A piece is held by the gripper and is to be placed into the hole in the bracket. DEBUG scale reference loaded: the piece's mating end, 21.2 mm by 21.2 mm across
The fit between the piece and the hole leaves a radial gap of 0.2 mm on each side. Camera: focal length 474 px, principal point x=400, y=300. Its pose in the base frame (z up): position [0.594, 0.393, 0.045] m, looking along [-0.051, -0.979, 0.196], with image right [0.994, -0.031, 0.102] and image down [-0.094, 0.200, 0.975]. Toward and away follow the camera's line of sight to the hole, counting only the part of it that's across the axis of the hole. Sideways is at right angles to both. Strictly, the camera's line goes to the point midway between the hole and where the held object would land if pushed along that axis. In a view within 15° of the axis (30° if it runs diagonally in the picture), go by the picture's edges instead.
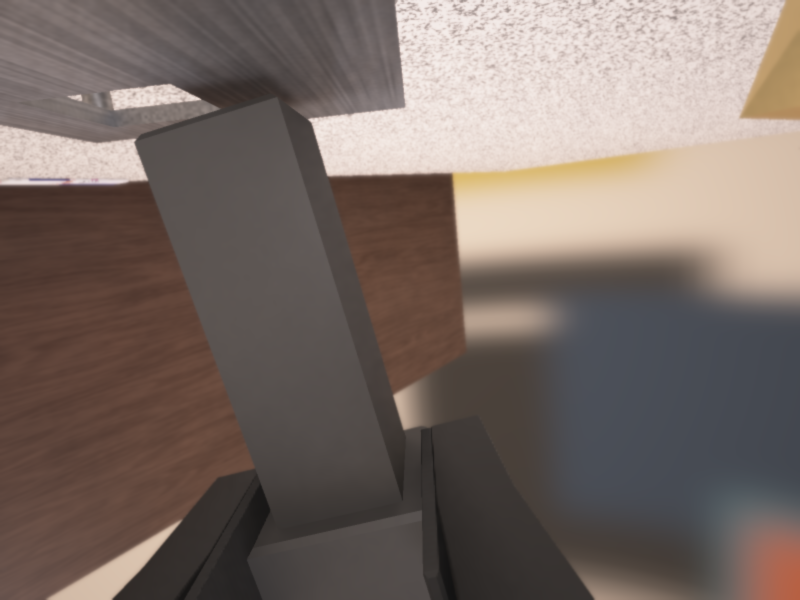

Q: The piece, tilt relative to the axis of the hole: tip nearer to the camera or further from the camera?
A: further

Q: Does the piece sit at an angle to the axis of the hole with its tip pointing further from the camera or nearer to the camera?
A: further

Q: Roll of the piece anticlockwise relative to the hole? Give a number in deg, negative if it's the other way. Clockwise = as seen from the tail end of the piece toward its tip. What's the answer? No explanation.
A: 0

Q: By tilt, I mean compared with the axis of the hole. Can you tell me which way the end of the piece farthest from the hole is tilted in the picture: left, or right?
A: Right

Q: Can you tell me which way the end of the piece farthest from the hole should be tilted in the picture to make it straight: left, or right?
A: Left

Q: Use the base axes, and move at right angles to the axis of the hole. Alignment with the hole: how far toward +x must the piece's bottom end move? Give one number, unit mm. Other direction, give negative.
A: -14

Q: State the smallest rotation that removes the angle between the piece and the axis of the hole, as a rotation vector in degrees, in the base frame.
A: [0, -10, 0]

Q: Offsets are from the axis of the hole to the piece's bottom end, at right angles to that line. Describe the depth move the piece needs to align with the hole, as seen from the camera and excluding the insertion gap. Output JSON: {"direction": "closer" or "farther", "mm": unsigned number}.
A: {"direction": "farther", "mm": 6}

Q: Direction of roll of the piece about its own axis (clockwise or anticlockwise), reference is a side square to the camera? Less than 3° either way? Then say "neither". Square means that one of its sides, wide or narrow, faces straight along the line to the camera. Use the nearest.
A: anticlockwise

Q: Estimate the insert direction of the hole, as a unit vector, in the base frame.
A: [0.00, 0.00, -1.00]

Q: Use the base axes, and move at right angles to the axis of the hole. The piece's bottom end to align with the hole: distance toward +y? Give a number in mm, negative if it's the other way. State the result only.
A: 0
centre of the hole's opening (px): x=137, y=108
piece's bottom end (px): x=231, y=124
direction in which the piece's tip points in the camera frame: [-0.27, -0.94, -0.19]
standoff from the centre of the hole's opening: 4 mm
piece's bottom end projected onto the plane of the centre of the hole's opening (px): x=227, y=98
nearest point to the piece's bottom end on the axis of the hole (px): x=143, y=134
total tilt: 10°
